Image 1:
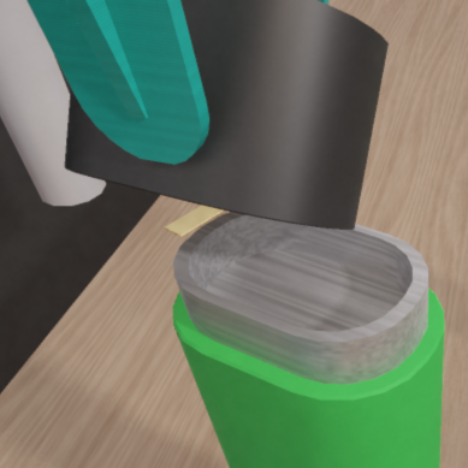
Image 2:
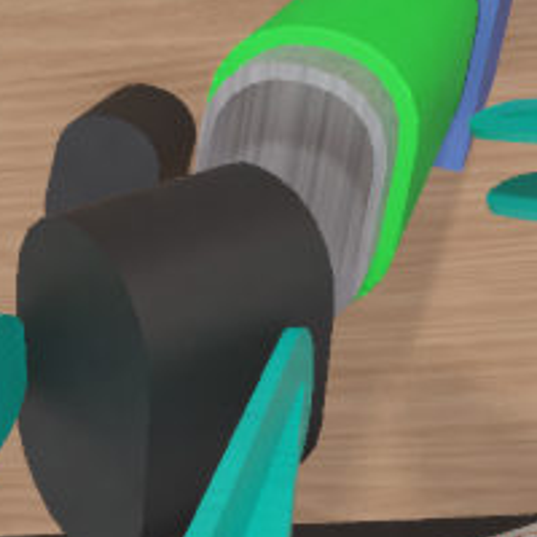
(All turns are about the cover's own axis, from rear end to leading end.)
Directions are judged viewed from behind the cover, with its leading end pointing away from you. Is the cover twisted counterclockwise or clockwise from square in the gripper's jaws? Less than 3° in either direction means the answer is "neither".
Clockwise
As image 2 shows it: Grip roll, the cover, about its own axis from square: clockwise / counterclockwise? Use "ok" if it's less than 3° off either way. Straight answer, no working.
Clockwise
